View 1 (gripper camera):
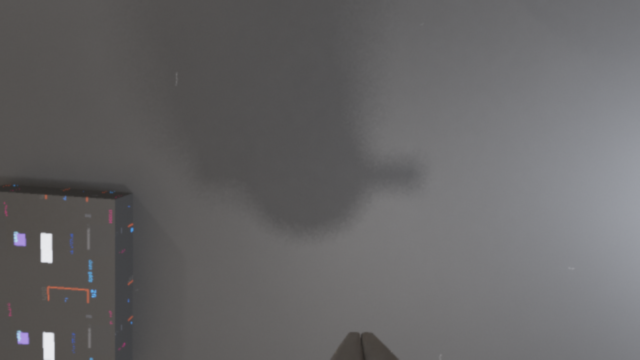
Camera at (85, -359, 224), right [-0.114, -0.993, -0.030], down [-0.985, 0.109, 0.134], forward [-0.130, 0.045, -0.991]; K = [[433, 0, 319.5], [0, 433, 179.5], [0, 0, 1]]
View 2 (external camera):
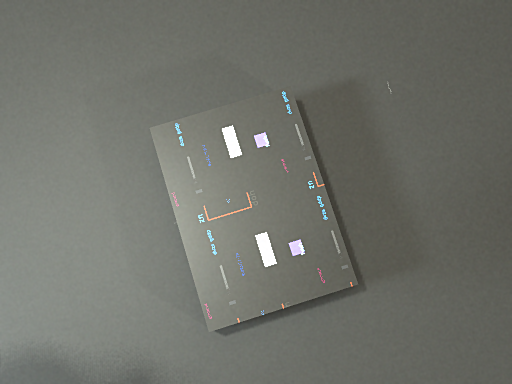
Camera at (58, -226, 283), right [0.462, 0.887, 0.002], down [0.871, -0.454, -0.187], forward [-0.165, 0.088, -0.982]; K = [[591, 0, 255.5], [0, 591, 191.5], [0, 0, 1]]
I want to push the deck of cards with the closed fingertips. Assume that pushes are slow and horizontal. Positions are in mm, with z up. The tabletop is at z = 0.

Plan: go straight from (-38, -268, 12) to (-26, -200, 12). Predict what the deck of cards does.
It slides, and turns clockwise by about 30° (seen from above).
